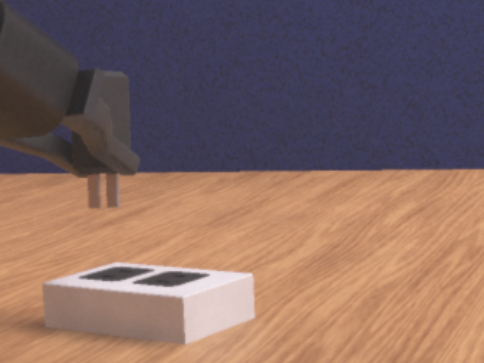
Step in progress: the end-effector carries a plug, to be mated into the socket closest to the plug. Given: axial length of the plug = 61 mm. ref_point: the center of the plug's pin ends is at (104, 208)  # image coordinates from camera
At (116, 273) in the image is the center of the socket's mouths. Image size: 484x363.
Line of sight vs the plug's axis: 89.1°
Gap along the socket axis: 31.3 mm
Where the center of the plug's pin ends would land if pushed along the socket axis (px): (108, 275)
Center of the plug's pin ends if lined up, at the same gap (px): (112, 206)
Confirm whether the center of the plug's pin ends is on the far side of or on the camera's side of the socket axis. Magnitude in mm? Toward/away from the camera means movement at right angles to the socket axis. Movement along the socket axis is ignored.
Can't tell exactly from this view: somewhere between 7.0 mm to the camera's side and 9.0 mm to the far side. I'd look again from closer, or from another side.
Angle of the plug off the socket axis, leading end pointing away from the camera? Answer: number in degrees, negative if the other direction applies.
-6.8
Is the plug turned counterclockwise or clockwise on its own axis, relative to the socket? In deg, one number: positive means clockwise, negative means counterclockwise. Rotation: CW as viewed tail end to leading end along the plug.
1.6
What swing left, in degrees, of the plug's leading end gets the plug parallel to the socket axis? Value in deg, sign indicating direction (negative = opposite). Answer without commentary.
-1.2
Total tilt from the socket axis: 6.9°
